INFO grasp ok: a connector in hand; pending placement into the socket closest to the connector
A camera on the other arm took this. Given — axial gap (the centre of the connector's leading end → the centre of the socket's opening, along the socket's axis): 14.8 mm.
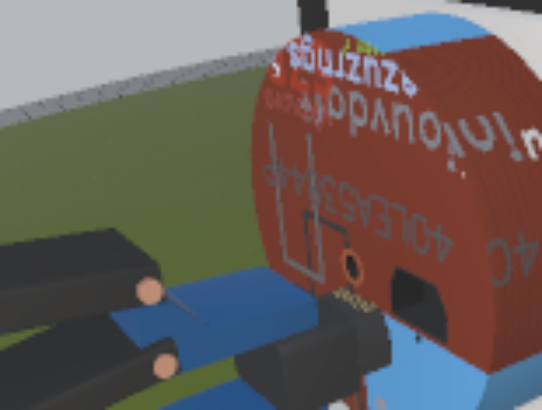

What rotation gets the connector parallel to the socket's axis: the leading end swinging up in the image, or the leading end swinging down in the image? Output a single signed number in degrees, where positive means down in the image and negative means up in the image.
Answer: 0
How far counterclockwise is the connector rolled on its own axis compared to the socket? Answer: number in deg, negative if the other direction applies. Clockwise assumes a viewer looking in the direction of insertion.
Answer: 0
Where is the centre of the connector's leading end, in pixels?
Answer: [364, 322]
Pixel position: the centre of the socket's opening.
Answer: [417, 302]
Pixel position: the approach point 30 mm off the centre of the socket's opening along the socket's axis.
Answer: [305, 343]
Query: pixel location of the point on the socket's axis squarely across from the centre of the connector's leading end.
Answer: [364, 321]
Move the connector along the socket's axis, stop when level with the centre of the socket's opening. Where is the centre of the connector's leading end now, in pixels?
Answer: [417, 303]
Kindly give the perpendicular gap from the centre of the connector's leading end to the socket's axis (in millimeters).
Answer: 0.2
